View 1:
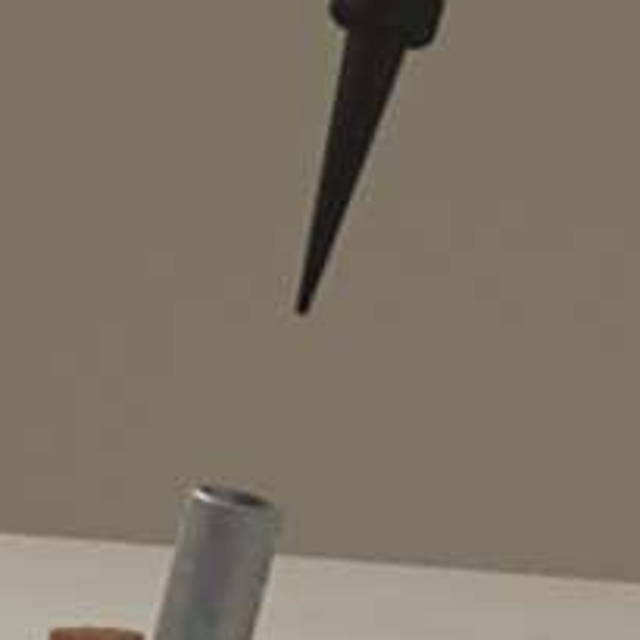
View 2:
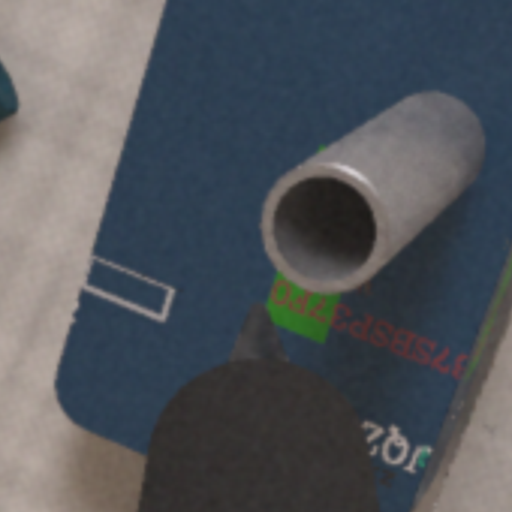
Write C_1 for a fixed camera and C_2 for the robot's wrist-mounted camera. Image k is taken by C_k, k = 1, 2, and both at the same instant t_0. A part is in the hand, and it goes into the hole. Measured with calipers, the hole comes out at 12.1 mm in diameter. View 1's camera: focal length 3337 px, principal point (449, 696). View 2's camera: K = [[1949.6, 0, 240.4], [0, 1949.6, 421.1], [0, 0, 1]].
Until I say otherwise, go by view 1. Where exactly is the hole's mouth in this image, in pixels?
(238, 498)

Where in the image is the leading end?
(300, 314)

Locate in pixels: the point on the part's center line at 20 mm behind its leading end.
(335, 188)

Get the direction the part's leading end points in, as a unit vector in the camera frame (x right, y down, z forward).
[-0.26, 0.96, -0.08]

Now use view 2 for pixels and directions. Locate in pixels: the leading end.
(258, 312)

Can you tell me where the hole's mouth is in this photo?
(324, 229)

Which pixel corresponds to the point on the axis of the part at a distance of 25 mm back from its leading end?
(258, 385)

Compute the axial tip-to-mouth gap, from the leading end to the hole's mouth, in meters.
0.0295

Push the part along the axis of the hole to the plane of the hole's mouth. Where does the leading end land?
(335, 249)

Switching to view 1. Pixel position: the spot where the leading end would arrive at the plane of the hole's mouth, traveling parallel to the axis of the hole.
(253, 500)

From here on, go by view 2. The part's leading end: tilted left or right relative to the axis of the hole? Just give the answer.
Left

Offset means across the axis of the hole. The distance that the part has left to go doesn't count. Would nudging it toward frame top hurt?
No

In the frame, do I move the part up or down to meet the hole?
up

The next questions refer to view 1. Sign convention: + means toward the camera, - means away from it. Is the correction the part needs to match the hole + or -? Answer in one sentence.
The correction is +.

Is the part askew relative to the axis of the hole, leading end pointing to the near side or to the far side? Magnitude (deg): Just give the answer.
17° to the near side

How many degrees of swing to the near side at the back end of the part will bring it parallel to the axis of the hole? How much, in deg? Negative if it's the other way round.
17

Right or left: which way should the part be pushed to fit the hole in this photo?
It should be pushed to the left.

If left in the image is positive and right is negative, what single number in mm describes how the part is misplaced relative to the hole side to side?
-2.3 mm
